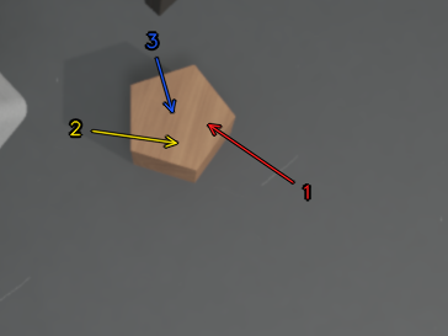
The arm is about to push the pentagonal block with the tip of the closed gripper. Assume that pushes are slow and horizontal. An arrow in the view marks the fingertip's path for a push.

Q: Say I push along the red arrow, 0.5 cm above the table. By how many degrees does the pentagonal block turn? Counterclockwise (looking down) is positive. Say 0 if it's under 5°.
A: 16
